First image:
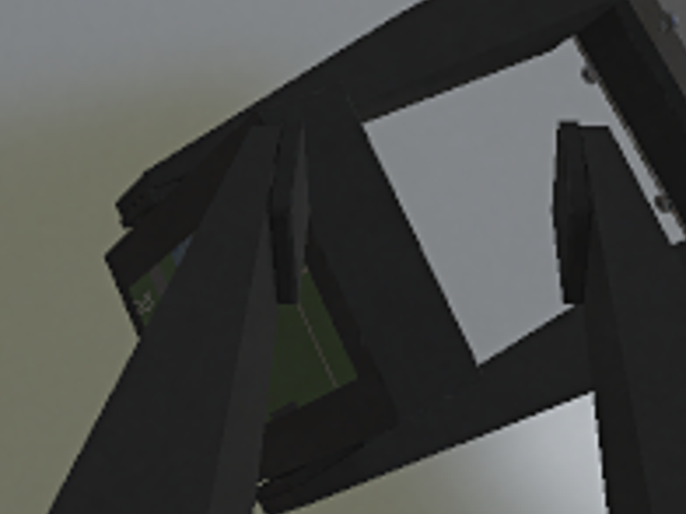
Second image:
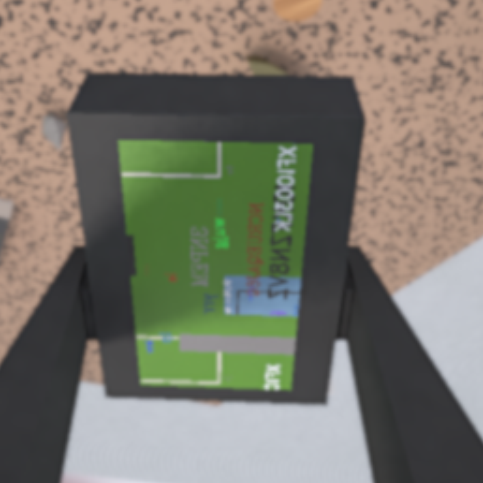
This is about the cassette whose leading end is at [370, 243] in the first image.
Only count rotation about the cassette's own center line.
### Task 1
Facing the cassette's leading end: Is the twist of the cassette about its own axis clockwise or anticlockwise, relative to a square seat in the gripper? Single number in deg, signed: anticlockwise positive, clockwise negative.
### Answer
-2
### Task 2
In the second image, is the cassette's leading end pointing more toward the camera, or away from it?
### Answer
toward
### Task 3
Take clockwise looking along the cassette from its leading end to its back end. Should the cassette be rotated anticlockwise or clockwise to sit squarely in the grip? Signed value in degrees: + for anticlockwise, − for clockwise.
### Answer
2
